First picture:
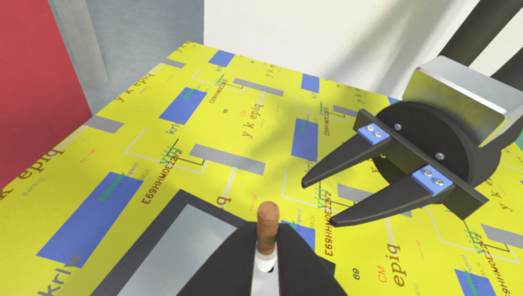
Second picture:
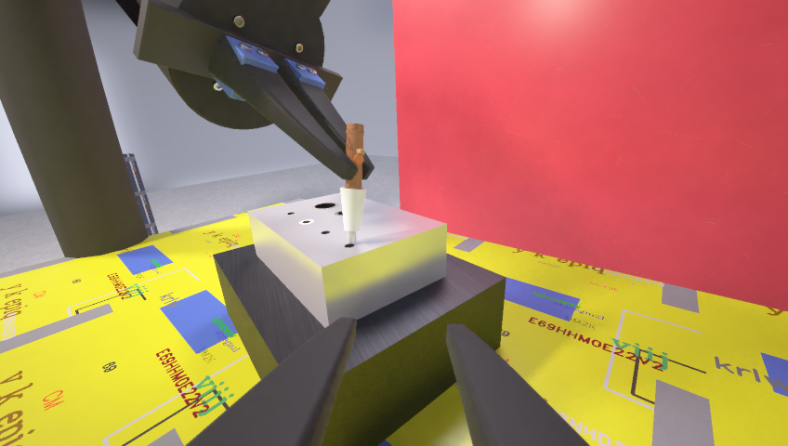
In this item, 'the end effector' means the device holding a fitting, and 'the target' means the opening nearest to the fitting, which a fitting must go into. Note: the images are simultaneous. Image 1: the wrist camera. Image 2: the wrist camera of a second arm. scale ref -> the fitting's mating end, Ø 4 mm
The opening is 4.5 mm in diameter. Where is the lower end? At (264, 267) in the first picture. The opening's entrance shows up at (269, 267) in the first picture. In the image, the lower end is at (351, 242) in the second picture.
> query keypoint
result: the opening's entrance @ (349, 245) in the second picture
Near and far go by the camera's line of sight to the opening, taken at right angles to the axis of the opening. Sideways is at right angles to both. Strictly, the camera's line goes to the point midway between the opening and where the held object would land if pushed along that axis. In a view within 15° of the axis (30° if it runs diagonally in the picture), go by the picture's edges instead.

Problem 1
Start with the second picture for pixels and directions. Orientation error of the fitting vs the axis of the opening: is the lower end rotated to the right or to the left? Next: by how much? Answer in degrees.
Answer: 7° left
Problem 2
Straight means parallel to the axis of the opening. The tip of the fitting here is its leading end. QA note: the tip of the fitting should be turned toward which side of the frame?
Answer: Right
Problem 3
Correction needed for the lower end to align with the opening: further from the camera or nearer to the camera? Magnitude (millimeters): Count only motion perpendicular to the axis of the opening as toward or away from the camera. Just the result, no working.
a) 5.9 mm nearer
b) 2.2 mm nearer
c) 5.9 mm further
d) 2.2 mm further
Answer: b
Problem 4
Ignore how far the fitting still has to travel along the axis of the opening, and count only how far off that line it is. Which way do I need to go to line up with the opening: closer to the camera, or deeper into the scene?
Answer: Closer to the camera.
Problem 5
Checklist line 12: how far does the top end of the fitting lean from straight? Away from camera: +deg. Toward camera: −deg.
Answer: 7°
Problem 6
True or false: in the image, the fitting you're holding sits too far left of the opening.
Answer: False
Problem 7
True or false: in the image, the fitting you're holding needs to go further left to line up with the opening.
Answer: True
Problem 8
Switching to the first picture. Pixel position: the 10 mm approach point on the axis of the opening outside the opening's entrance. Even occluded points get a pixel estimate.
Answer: (274, 260)
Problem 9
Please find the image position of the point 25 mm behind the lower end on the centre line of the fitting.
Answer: (266, 245)
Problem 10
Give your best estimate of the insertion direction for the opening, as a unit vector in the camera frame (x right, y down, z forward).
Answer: [-0.19, 0.70, 0.69]
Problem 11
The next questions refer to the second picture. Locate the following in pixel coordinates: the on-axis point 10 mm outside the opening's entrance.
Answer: (347, 225)
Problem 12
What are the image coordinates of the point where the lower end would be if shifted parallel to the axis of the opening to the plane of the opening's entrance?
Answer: (351, 243)
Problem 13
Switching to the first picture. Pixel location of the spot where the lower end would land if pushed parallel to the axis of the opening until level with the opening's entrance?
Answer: (264, 268)
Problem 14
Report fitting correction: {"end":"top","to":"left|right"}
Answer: {"end":"top","to":"right"}
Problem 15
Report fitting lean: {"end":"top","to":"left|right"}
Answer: {"end":"top","to":"left"}
